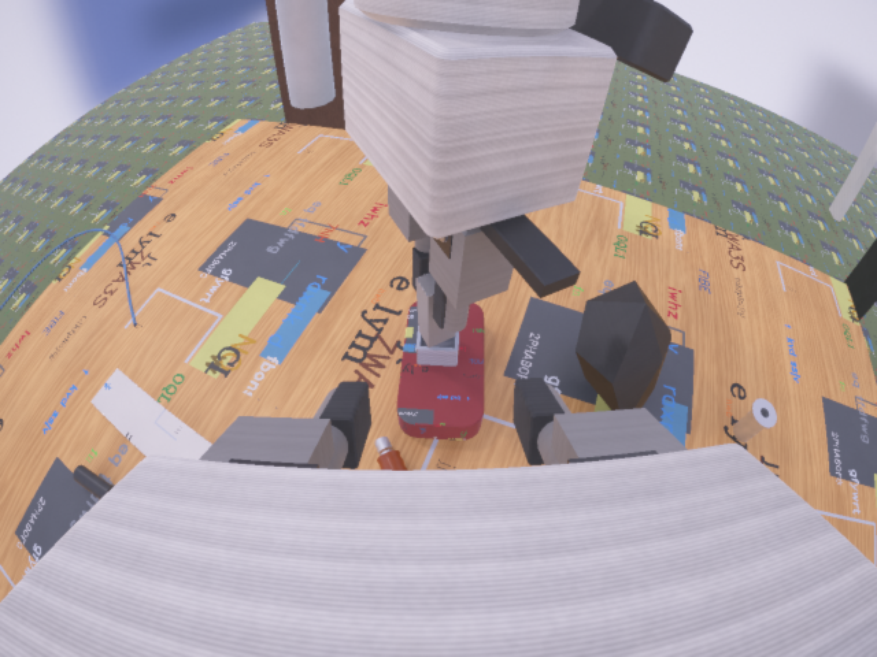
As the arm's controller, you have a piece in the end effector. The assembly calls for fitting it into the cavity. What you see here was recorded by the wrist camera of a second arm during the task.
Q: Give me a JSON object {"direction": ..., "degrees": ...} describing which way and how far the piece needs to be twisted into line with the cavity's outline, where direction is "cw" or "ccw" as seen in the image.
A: {"direction": "cw", "degrees": 31}
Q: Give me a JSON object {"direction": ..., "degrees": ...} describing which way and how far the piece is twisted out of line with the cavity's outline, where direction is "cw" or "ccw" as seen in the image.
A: {"direction": "ccw", "degrees": 31}
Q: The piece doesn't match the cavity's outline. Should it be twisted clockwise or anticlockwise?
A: clockwise
